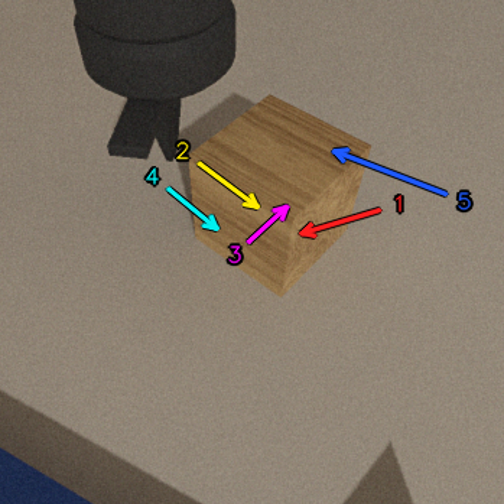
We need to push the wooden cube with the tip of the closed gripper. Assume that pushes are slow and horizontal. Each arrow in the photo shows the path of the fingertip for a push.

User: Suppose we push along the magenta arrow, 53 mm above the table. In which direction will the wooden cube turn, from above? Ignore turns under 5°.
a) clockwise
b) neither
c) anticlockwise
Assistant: c
